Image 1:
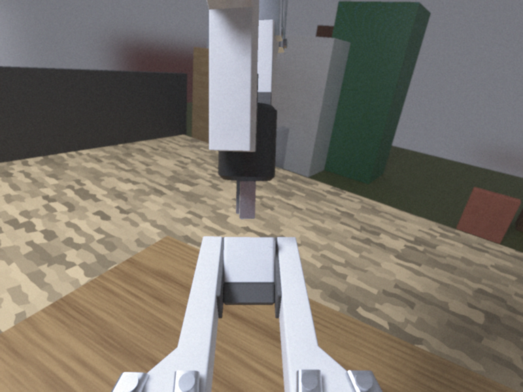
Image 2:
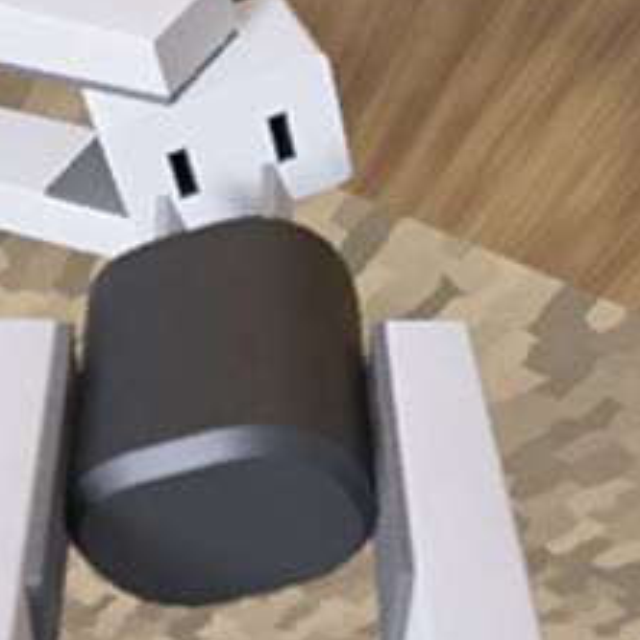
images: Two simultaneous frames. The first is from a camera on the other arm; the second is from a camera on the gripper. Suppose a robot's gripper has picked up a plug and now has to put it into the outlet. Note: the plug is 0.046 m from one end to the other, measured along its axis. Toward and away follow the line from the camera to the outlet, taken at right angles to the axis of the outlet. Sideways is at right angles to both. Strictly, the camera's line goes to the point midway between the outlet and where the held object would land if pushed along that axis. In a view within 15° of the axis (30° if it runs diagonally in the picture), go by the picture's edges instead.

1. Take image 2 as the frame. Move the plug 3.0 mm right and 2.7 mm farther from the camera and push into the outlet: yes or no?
No. Tilt the plug's back end 17° right, pivoting on its tip. Twist it 9° clockwise, as seen from its back end. Then make that move, and slide it straight in.
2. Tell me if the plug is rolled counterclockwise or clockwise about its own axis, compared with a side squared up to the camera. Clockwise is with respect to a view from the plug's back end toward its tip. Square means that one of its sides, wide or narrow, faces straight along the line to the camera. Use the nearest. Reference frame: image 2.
counterclockwise
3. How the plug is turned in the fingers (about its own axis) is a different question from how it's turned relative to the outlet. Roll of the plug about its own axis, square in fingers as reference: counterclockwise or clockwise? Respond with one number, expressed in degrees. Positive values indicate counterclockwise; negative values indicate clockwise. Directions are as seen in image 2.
22
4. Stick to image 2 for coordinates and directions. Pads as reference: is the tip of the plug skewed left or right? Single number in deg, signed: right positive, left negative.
0
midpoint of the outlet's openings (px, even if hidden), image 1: (249, 239)
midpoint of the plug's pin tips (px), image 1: (244, 216)
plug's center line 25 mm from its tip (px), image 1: (246, 157)
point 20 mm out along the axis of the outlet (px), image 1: (250, 194)
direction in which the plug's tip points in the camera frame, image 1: [-0.03, 0.99, 0.11]
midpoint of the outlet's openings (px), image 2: (232, 155)
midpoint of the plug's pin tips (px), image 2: (224, 196)
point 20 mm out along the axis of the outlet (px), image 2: (285, 254)
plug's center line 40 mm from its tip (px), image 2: (222, 484)
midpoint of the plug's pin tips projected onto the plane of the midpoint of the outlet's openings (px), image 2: (202, 151)
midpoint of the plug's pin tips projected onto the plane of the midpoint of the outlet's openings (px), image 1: (244, 238)
